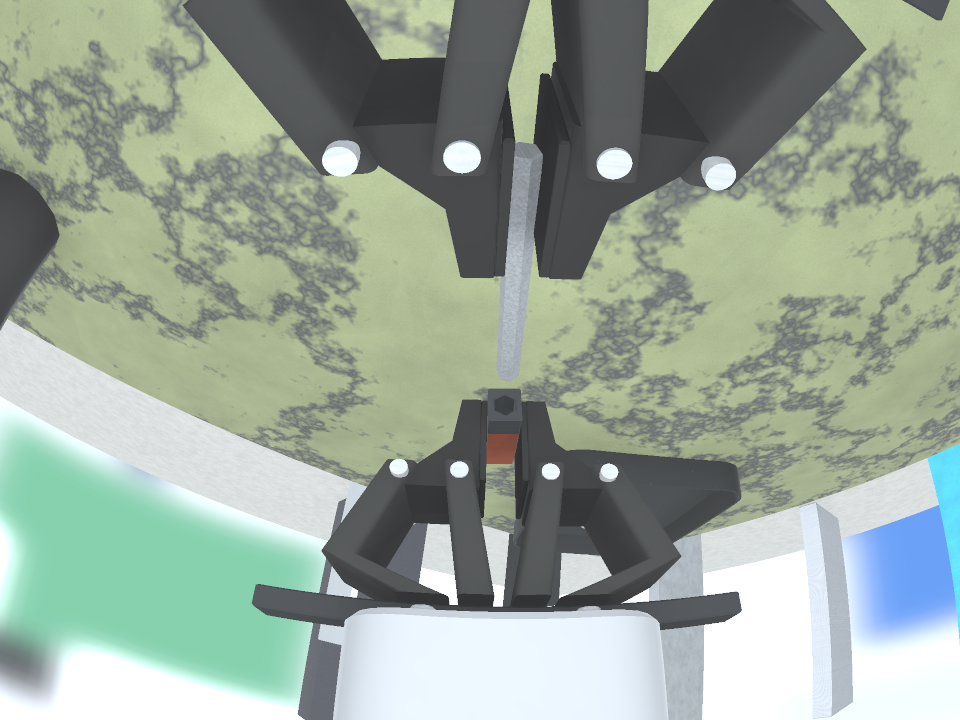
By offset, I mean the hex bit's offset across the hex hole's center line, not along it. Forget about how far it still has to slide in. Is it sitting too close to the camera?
No
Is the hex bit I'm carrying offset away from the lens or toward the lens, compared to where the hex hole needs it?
It's offset away from the lens.
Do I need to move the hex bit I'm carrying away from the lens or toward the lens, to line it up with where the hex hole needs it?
I need to move it toward the lens.
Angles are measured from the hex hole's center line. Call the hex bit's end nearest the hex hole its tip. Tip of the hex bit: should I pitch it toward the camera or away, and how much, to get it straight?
Toward, 2°
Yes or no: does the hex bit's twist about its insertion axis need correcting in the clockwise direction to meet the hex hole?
Yes
